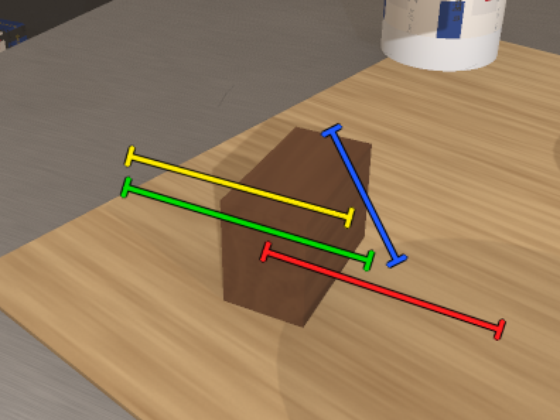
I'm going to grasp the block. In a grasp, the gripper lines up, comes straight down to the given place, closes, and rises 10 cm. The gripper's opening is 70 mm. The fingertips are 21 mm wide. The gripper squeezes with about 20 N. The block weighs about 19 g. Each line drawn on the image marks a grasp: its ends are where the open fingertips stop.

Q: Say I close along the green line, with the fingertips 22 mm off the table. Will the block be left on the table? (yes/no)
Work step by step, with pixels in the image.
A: Open fingertips: (126, 187) and (369, 260)
Way in: clear.
The fingers overlap it by 9 mm from their tips.
Width at the pads: 24 mm
Once gripped, the pads press on it head-on.
Weight: about 19 g
Center of mass: (299, 220), 16 mm horizontally from the middle of where it's gripped
The pads can hold that.
Answer: no
